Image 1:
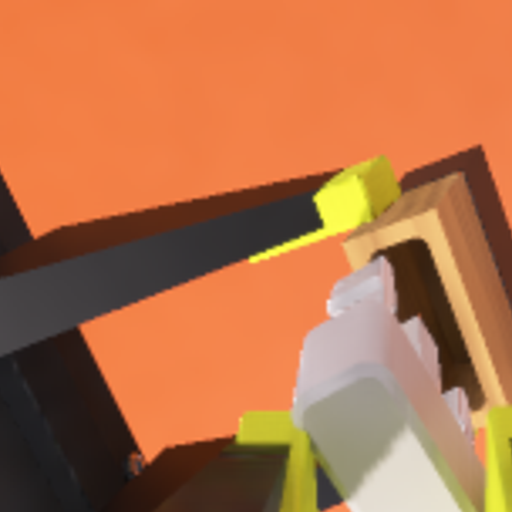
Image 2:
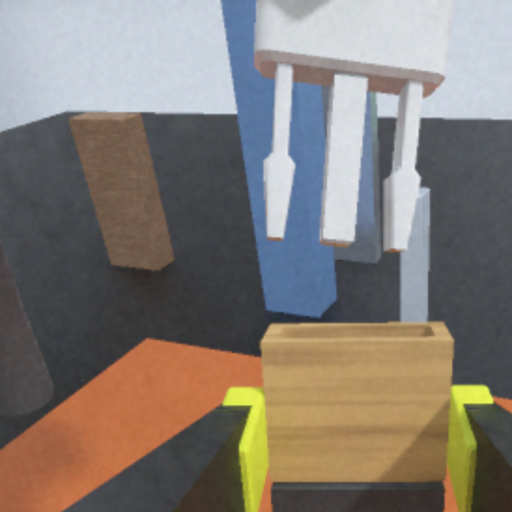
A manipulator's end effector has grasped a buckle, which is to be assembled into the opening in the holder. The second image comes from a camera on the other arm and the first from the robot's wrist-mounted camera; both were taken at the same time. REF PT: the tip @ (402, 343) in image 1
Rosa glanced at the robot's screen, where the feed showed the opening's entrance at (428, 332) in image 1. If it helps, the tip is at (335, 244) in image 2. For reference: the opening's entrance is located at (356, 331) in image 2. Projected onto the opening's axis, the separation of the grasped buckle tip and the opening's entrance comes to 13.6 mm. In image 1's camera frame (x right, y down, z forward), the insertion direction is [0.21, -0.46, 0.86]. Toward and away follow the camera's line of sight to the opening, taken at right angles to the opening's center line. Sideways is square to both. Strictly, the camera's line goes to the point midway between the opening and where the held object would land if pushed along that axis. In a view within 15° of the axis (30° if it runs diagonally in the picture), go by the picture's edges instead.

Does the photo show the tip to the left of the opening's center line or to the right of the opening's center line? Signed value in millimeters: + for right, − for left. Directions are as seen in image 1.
-2.2
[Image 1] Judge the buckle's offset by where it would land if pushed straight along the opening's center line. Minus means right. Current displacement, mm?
2.2 mm
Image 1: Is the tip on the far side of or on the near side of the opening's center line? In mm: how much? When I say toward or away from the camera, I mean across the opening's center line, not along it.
Near side, 2.3 mm
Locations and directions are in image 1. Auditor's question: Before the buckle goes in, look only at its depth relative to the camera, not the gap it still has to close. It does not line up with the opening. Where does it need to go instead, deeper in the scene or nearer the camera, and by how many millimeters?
Deeper in the scene, 2.3 mm
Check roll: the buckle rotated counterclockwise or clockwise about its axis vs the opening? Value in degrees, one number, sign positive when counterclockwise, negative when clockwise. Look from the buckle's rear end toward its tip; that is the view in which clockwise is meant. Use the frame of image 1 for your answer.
8
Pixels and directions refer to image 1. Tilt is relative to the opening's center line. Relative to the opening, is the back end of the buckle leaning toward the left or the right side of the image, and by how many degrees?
Toward the right side, 11 degrees
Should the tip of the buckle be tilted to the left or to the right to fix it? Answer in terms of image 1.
The tip should be tilted to the right.
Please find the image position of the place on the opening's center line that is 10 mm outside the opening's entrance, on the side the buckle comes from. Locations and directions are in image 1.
(415, 358)
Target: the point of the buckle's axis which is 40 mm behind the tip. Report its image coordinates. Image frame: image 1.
(407, 499)
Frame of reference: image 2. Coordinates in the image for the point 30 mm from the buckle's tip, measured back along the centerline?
(352, 27)
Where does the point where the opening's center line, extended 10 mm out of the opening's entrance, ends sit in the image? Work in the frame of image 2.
(356, 268)
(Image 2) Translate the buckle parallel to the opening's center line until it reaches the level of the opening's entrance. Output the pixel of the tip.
(337, 331)
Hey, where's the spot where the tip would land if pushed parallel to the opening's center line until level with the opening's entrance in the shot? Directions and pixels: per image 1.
(421, 310)
